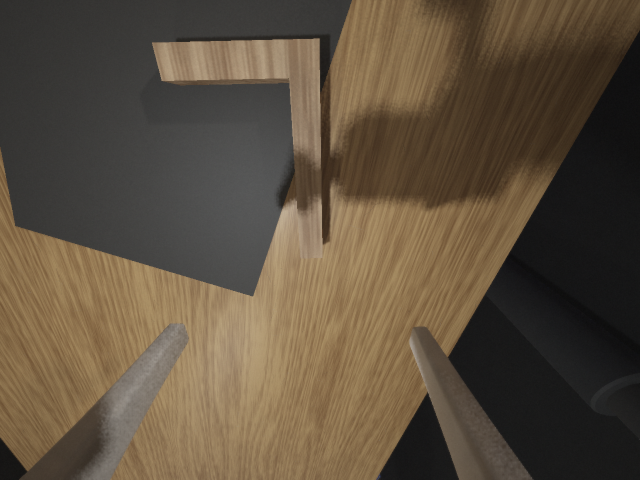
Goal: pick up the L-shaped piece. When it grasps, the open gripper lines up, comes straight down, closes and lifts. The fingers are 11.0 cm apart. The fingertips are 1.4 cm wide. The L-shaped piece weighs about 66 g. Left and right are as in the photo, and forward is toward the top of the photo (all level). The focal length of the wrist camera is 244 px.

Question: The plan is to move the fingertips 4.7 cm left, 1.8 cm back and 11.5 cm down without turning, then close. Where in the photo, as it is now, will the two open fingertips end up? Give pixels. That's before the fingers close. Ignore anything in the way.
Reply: [202, 249] and [318, 251]

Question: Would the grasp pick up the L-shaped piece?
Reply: No.

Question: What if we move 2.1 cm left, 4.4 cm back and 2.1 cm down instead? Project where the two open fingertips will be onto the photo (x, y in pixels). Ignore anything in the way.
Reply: [187, 355] and [356, 358]

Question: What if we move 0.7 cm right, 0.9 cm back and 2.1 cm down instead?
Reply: [220, 314] and [408, 316]

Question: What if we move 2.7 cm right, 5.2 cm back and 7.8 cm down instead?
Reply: [276, 305] and [402, 307]

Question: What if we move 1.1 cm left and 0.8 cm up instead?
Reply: [153, 345] and [391, 349]

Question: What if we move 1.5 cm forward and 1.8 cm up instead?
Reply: [155, 340] and [431, 344]

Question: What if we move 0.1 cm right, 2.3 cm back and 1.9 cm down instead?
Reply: [213, 334] and [395, 337]

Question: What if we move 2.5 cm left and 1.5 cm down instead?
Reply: [154, 310] and [355, 313]

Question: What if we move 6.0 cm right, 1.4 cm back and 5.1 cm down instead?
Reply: [312, 289] and [469, 291]
